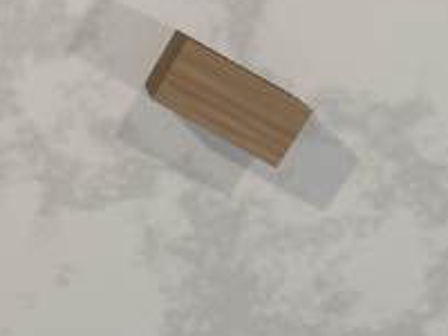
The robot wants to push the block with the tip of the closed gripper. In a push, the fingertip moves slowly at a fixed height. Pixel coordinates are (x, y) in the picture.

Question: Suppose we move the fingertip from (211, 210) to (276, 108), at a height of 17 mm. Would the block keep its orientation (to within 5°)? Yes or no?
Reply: No

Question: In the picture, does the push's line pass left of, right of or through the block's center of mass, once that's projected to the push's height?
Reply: Right of it

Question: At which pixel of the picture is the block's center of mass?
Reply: (224, 96)
